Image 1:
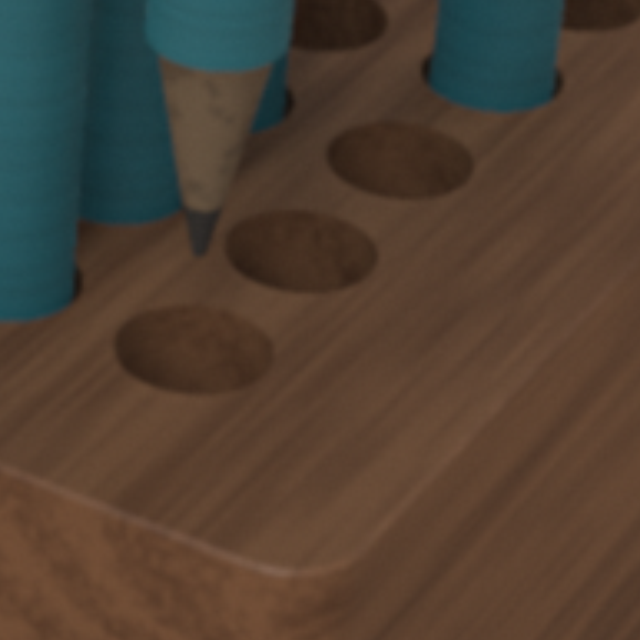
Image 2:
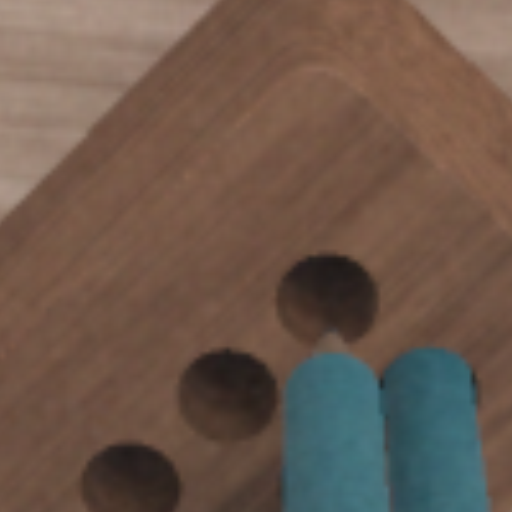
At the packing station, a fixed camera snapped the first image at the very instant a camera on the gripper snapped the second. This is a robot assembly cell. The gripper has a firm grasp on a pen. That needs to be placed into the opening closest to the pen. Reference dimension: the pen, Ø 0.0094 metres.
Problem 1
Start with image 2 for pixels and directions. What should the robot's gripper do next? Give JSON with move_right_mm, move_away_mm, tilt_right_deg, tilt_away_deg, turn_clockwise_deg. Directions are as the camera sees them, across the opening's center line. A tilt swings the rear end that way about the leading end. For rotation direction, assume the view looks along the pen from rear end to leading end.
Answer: {"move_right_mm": -0.2, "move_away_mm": 0.1, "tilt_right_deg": 0, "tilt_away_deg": 0, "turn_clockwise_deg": 0}
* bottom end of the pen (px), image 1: (199, 253)
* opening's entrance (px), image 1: (193, 349)
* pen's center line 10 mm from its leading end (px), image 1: (209, 123)
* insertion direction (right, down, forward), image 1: [-0.11, 0.87, 0.47]
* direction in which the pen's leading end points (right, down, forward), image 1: [-0.11, 0.87, 0.48]
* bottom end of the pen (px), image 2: (330, 330)
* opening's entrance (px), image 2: (327, 302)
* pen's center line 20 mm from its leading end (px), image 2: (333, 411)
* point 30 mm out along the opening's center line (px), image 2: (331, 423)
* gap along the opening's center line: 7.7 mm
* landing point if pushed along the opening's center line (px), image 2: (329, 301)
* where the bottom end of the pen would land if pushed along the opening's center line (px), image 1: (191, 350)
